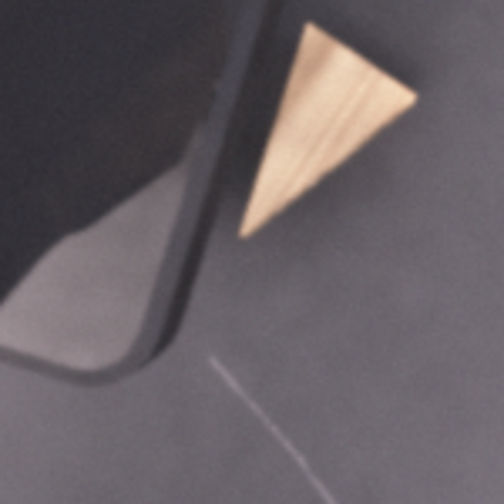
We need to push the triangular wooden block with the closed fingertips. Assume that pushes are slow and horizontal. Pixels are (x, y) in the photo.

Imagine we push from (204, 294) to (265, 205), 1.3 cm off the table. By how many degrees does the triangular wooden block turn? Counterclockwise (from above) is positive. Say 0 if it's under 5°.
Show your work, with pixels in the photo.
In the photo, it goes mostly up.
The center of mass is at (323, 121).
The push's line passes through the center of mass.
Pushing up, through the center of mass, slides it with almost no turn.
Answer: 0
